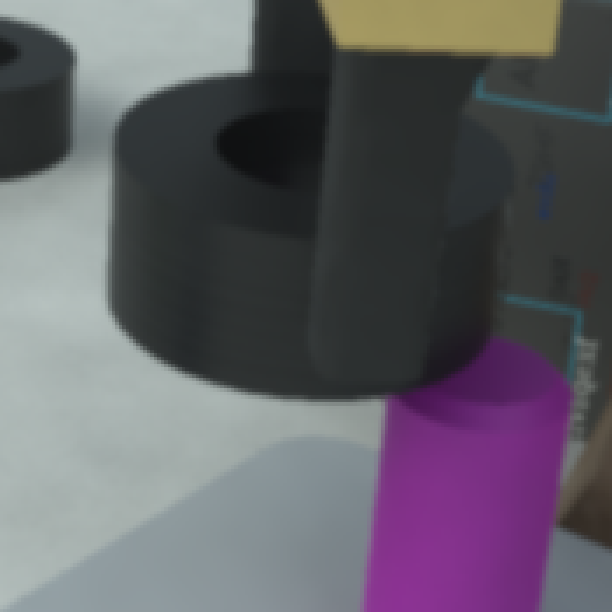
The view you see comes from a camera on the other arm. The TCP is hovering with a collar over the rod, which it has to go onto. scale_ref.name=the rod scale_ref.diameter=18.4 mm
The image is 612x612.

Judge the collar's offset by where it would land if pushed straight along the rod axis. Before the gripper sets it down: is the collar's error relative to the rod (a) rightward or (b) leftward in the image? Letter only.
b

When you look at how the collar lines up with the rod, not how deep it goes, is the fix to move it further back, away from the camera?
No

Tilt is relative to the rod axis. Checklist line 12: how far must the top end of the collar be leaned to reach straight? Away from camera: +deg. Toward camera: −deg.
2°
